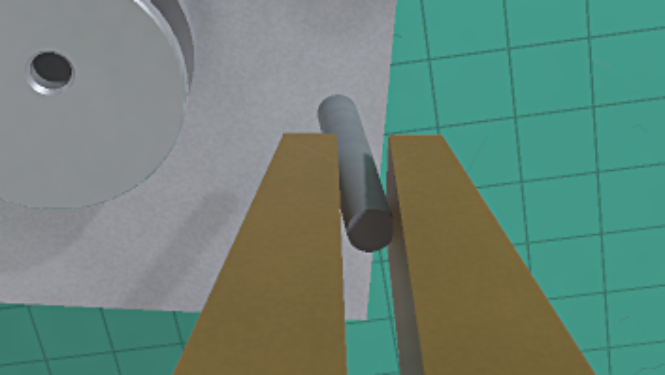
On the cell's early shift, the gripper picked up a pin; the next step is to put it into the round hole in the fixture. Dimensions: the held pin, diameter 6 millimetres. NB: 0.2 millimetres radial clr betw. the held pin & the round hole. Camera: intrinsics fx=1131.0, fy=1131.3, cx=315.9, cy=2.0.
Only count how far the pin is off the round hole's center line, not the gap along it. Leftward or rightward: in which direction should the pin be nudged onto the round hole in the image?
Leftward
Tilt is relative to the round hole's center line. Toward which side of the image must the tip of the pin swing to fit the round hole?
Right
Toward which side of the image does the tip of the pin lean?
Left
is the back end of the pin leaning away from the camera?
no
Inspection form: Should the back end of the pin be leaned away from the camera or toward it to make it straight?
The back end should be leaned 7° away from the camera.
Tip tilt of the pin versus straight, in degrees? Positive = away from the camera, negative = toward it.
+7°
